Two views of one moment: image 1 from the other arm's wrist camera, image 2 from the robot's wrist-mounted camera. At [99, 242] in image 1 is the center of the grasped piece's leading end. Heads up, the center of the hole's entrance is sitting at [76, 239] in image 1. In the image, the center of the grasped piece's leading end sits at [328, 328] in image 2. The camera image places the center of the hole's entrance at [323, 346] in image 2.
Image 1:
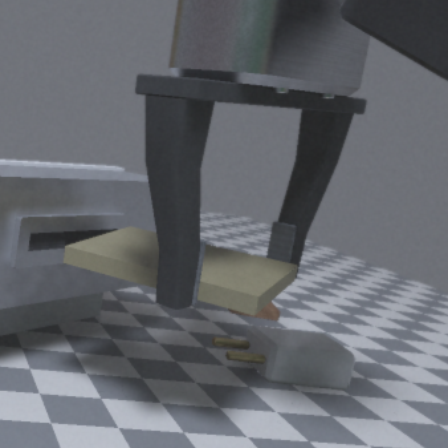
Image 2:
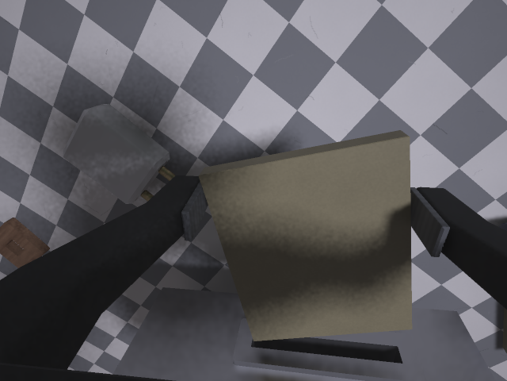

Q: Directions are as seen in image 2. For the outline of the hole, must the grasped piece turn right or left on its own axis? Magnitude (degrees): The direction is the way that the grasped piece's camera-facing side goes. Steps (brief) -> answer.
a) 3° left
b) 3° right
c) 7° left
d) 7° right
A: Across its leading end, its midline runs from [254, 334] to [408, 322]
Matched to the hole, that would run from [255, 330] to [410, 326]
So it's rolled about 3° right
=> a
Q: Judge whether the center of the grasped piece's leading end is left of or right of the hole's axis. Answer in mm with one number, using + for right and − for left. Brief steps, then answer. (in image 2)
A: Leading end at [328, 328], hole at [323, 346]
Gap along the axis ≈ 12.7 mm
Pushed straight in, it lands at [326, 350]
Its miss has a component of 2.9 px right
Scale that way ≈ 2.58 px/mm
Offset = 2.9 / 2.58 = 1.1 mm
=> 1.1
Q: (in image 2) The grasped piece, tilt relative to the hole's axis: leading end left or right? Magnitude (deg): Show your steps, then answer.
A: Leading end at [328, 328]
50 mm back along its center line: [308, 218]
If it were straight, that would be at [338, 217]
The difference has a component of 29.8 px left
At about 3.28 px/mm, that's 29.8 / 3.28 = 9.1 mm
Its rear end leans asin(9.1 / 50) = 10° that way, so its leading end points right
=> 10° right
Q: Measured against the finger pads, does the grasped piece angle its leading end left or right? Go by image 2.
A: right
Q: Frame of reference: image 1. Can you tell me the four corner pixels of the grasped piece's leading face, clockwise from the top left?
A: [65, 245], [129, 226], [127, 240], [62, 262]
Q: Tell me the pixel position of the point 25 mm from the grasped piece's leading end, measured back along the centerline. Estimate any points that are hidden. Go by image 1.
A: [155, 257]
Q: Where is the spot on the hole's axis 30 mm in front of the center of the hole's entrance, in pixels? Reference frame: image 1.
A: [134, 256]
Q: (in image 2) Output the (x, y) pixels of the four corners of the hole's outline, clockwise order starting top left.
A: [253, 331], [397, 346], [402, 363], [250, 346]
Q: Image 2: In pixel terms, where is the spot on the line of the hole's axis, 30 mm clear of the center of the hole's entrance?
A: [328, 292]
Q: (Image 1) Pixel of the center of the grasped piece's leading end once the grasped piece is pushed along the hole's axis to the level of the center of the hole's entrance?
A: [75, 236]
